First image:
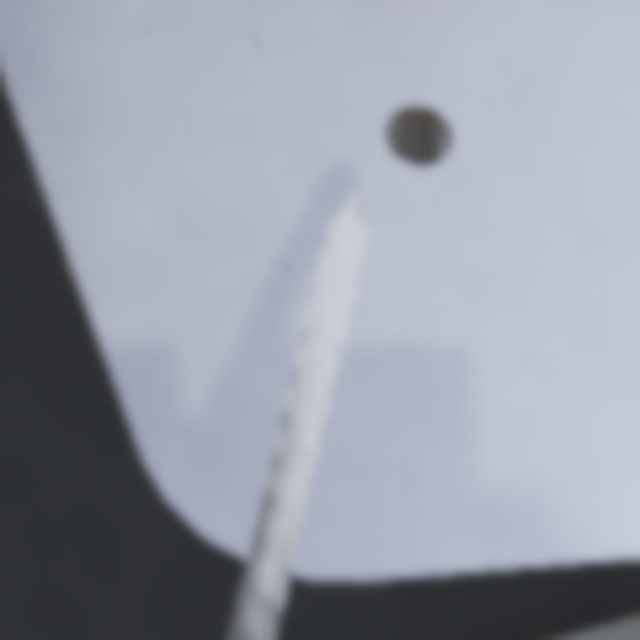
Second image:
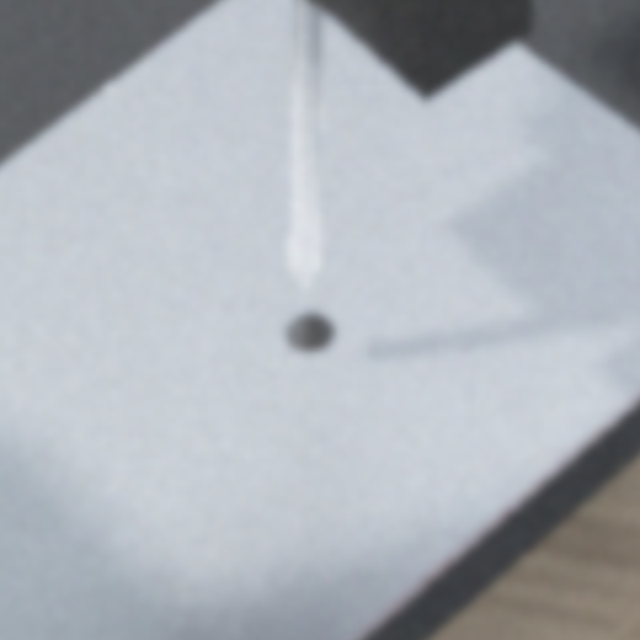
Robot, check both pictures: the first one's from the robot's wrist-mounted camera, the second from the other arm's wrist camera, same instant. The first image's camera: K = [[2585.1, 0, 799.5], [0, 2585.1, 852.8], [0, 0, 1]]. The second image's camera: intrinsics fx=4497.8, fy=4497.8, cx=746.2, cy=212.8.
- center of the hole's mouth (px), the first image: (419,136)
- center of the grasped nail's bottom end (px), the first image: (356,197)
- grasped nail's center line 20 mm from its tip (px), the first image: (297,446)
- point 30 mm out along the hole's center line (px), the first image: (357,472)
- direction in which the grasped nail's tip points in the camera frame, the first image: [0.03, -0.76, 0.65]
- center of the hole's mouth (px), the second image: (310,332)
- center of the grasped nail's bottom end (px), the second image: (305,289)
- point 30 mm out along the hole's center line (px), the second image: (287,71)
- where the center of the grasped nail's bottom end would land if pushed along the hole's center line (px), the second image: (311,362)
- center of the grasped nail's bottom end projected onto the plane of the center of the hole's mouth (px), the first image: (375,109)

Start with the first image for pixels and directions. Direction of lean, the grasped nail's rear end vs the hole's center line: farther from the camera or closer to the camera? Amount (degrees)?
3° farther

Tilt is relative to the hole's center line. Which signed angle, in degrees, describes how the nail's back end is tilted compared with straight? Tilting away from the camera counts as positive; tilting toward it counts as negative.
+3°

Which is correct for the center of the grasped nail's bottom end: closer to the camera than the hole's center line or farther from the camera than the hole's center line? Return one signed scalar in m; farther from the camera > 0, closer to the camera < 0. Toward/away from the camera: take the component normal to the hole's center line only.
-0.0010

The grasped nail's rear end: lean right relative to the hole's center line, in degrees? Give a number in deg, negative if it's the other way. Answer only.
-1

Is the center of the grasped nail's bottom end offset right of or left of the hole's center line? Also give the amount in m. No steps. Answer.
0.0026 m left

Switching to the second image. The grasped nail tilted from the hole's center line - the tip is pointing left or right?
left

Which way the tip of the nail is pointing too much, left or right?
It points too much to the left.

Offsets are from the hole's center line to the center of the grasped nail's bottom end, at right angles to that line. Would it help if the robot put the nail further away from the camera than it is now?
Yes

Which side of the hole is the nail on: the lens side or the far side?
the lens side

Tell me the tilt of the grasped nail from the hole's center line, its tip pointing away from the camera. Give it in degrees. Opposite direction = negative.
0
